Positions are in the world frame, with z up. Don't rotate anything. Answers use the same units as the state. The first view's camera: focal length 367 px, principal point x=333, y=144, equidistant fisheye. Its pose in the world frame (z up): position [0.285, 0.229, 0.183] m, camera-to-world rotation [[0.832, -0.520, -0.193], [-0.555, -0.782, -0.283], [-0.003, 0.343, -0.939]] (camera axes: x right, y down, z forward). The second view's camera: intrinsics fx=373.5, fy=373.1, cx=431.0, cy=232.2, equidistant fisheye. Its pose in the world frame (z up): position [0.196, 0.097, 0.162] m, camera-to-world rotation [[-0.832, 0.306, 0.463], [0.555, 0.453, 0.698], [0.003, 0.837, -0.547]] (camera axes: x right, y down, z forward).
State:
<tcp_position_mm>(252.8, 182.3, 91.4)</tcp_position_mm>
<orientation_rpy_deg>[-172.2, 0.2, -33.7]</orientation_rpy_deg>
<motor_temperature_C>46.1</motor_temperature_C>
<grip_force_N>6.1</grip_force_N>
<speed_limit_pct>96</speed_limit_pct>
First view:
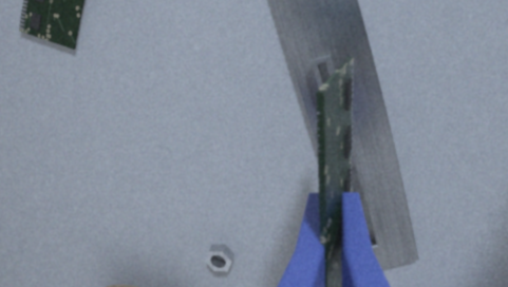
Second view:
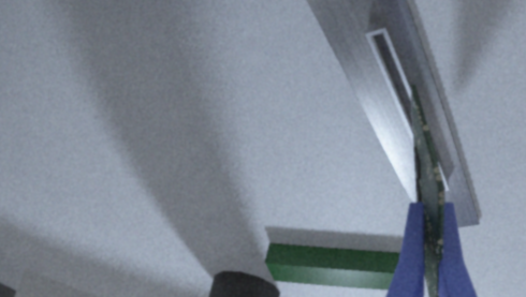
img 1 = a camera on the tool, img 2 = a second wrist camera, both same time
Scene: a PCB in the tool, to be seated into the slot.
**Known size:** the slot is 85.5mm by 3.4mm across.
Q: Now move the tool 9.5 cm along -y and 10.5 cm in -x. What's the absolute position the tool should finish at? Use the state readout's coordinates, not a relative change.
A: (147.8, 87.3, 91.4)
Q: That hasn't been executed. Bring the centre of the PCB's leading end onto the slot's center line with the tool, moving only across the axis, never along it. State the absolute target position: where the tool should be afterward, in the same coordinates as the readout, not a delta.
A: (251.0, 177.0, 91.4)
